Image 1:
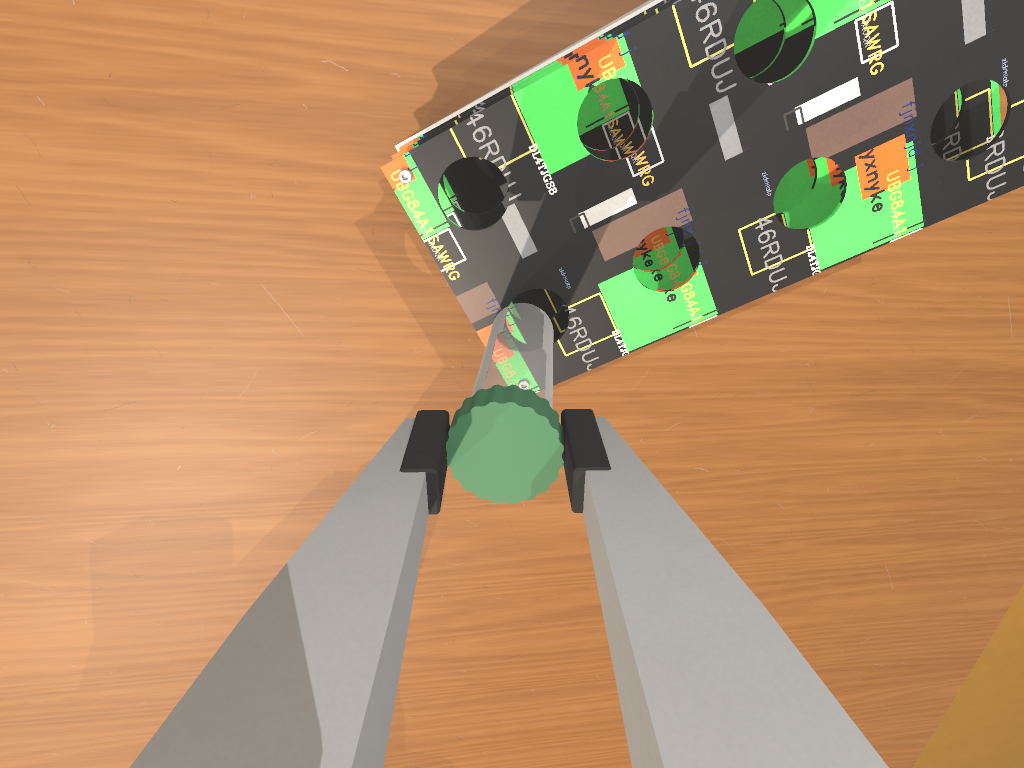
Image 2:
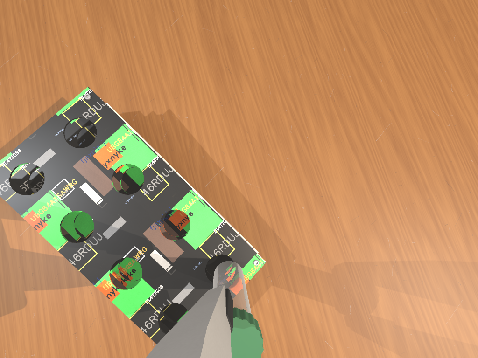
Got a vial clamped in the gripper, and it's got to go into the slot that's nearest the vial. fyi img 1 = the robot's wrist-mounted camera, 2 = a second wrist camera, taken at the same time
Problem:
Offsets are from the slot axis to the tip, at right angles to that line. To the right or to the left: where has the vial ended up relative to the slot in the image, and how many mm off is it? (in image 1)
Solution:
To the left, 5.6 mm
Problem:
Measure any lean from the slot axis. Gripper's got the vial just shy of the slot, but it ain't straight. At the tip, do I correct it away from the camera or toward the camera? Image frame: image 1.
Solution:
Toward
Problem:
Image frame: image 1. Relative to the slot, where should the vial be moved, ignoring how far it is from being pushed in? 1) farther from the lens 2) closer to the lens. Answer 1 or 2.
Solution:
2
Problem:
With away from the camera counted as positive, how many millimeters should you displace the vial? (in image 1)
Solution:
-3.6 mm
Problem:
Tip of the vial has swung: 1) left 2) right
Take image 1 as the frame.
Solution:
2
